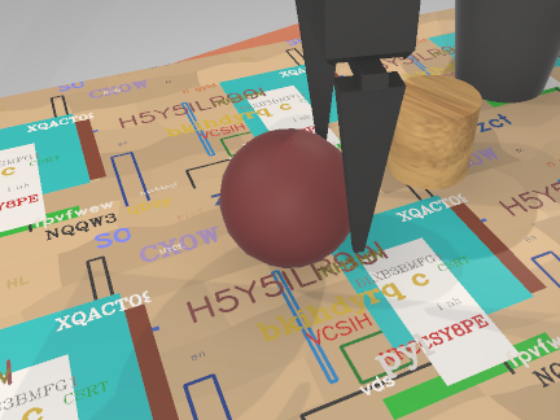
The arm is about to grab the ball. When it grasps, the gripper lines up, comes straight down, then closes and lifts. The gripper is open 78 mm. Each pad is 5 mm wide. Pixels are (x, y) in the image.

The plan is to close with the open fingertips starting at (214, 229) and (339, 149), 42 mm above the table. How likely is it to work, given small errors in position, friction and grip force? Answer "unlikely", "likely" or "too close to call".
too close to call
